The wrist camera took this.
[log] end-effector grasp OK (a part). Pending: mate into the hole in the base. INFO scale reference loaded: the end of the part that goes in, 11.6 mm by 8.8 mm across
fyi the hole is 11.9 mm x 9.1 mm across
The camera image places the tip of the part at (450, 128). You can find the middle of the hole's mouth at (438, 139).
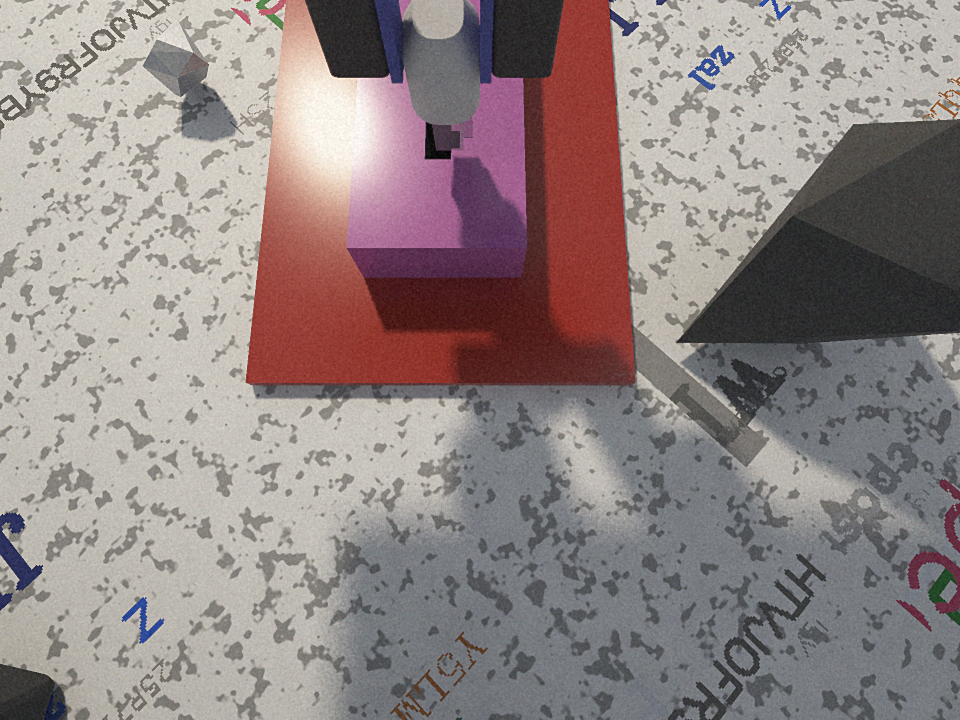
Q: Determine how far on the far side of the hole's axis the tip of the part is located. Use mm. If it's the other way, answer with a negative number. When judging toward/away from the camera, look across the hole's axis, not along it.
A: -3.7

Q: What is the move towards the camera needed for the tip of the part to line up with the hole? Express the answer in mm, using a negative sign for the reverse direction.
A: -3.7

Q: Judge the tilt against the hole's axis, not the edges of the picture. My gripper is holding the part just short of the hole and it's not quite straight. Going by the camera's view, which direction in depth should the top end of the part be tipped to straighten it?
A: Away from the camera

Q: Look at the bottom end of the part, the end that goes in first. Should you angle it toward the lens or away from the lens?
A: toward

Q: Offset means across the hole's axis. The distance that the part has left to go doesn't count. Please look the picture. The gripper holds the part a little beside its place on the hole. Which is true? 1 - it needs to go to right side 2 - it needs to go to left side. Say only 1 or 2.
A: 2

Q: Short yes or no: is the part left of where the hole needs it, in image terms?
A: No
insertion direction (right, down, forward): [0.00, 0.23, 0.97]

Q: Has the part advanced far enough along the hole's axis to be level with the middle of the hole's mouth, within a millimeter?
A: no
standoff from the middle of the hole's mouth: 8.5 mm
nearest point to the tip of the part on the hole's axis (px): (435, 117)
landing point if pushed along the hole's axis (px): (452, 150)
